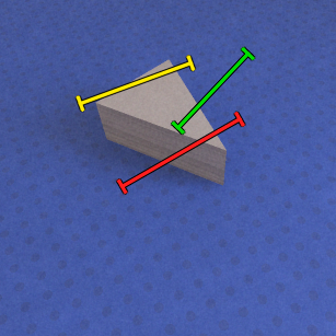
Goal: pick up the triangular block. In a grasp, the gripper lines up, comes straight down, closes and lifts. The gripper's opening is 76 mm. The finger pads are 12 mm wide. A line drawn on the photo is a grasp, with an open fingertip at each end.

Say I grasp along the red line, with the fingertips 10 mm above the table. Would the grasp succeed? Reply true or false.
true
